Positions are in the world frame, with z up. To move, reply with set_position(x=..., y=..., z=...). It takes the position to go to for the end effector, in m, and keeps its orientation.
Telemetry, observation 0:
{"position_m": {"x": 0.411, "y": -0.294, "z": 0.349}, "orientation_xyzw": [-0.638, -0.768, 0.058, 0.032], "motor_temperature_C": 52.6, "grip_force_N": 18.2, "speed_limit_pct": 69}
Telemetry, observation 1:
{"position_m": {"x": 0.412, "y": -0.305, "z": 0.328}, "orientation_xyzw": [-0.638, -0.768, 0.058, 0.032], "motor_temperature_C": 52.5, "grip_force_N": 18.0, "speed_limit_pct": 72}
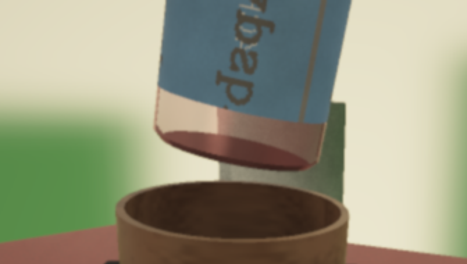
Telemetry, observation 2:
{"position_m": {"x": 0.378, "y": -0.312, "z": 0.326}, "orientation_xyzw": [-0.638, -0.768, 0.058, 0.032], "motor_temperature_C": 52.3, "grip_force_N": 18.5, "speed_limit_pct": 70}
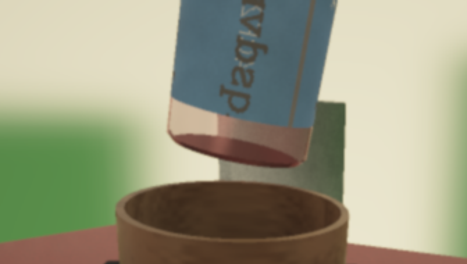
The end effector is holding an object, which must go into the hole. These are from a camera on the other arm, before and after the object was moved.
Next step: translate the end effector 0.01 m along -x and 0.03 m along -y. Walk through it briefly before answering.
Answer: Now at {"x": 0.378, "y": -0.312, "z": 0.326}
Move by {"x": -0.010, "y": -0.030, "z": 0.000}
x: 0.378 - 0.010 = 0.368
y: -0.312 - 0.030 = -0.342
z: 0.326 + 0.000 = 0.326
Answer: set_position(x=0.368, y=-0.342, z=0.326)
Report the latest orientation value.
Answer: [-0.638, -0.768, 0.058, 0.032]
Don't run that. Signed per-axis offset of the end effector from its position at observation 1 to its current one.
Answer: {"x": -0.034, "y": -0.007, "z": -0.002}
